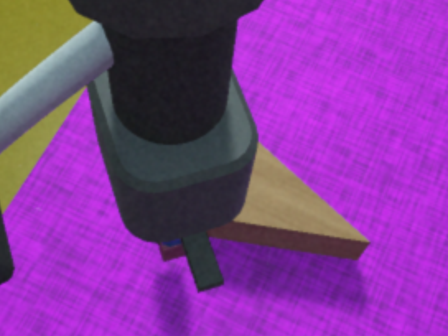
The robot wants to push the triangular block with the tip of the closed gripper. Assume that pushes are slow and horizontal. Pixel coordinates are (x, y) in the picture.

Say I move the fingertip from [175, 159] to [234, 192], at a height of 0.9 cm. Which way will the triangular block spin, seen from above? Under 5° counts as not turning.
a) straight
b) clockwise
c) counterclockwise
a
